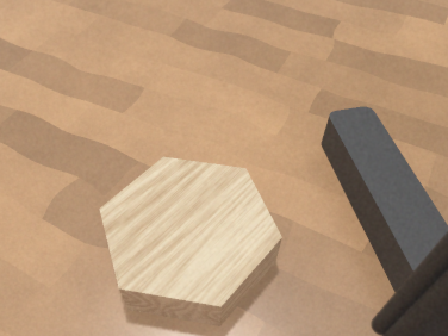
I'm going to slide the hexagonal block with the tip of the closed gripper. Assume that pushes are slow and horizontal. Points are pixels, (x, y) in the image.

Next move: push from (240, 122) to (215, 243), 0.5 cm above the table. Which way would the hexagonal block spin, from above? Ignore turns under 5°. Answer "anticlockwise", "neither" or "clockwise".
clockwise
